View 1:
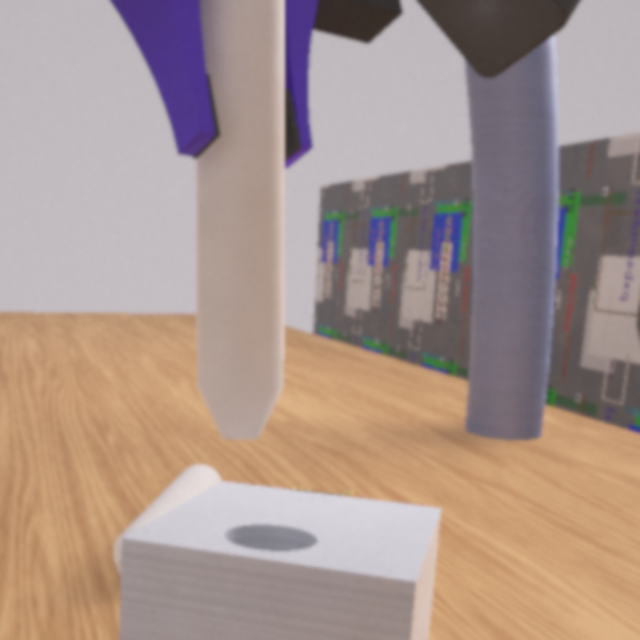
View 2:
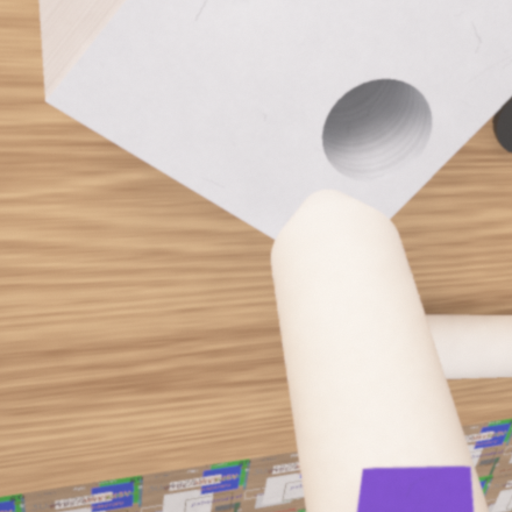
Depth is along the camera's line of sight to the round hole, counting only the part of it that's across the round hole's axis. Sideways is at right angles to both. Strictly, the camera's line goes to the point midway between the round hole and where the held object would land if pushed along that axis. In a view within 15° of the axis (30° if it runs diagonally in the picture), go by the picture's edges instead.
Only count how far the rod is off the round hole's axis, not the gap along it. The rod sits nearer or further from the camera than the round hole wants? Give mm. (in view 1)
Further, 12.8 mm.
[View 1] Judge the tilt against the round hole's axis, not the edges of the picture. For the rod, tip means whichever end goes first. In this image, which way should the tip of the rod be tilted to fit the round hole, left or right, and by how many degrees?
Left, 3 degrees
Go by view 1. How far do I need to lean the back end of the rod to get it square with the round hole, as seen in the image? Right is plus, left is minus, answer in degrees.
3°
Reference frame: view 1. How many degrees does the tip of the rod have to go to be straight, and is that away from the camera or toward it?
6°, away from the camera
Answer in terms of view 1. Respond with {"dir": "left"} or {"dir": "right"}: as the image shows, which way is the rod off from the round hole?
{"dir": "left"}
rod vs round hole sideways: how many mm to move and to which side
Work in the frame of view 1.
8.4 mm, right
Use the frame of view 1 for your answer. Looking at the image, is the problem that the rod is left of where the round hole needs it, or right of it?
It's left of it.
